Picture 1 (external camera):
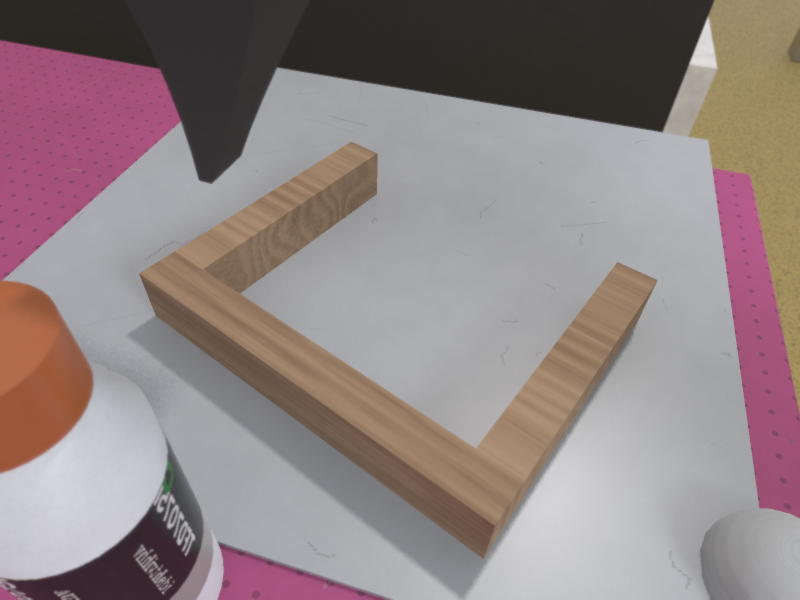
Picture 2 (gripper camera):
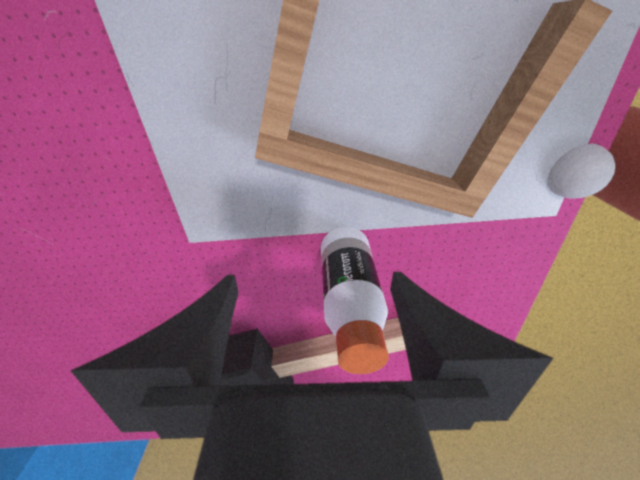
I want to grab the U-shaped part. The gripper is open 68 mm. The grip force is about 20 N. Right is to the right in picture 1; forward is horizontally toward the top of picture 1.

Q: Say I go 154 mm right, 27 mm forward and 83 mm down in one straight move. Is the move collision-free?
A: Yes
